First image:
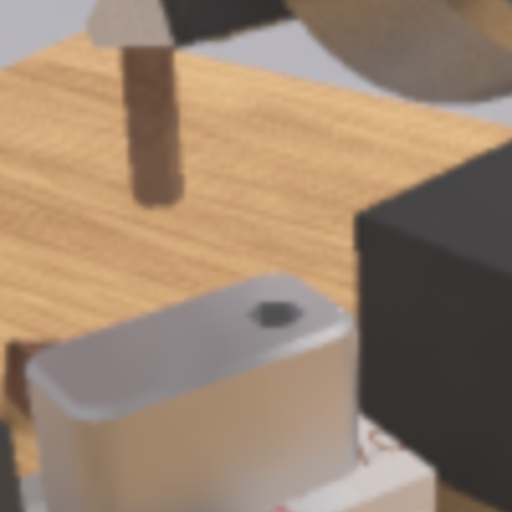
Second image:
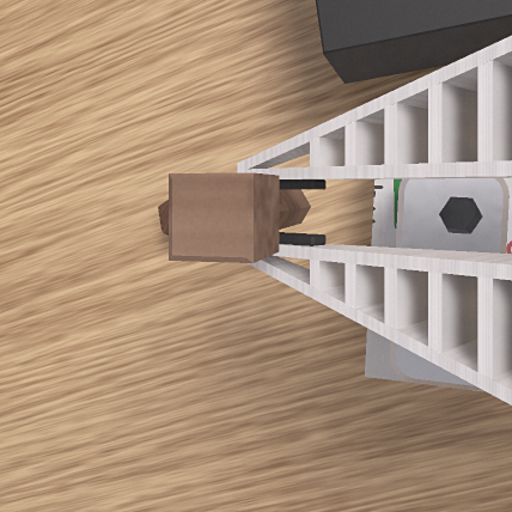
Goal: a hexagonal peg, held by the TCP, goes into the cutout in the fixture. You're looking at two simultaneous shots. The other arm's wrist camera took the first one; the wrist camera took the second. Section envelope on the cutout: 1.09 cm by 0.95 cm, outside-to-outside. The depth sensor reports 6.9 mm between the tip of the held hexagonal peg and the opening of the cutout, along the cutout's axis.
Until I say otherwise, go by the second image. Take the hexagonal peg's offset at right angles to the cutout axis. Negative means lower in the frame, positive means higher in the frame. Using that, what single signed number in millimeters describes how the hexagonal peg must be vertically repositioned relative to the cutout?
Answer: -2.2 mm

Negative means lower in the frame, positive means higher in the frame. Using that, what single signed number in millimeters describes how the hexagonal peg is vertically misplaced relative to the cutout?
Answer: +2.2 mm

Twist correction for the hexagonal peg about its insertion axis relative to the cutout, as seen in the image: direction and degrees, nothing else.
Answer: clockwise 3°

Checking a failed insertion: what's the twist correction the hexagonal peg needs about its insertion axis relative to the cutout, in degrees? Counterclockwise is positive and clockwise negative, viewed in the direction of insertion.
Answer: -3°

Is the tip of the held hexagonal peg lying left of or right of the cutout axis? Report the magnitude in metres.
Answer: 0.0434 m left

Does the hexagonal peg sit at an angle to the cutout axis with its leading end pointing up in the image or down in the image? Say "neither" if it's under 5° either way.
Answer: neither
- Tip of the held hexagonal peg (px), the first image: x=158, y=198
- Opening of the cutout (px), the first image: x=276, y=314
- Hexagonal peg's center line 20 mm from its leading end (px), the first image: x=151, y=106
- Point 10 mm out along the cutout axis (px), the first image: x=273, y=265
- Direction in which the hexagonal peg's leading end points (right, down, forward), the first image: [0.03, 0.91, 0.41]
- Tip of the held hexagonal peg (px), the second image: x=291, y=206
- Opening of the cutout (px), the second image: x=460, y=215
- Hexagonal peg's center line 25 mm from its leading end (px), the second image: x=272, y=209
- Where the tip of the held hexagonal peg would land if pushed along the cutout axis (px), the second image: x=296, y=205
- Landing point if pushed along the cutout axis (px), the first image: x=161, y=229
